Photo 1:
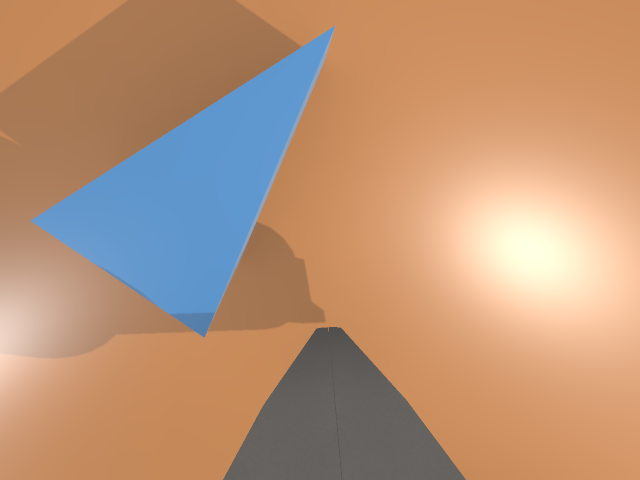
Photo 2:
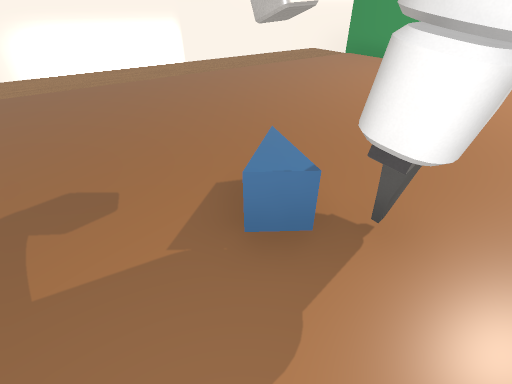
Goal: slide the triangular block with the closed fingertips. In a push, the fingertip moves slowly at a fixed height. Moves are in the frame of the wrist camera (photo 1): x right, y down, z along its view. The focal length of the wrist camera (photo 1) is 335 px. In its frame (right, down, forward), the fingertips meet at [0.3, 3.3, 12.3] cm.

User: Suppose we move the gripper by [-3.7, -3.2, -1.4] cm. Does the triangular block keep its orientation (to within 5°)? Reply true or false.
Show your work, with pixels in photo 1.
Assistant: The push goes from [328, 331] to [216, 242].
In photo 1, it goes mostly left.
The center of mass is at [212, 188]. Projected to the push's height, it's at [225, 178].
The push's line passes below the center of mass.
Pushing left, below the center of mass, turns it clockwise.
Answer: false

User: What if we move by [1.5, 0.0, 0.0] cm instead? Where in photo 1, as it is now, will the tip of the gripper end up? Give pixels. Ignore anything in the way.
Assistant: [368, 331]
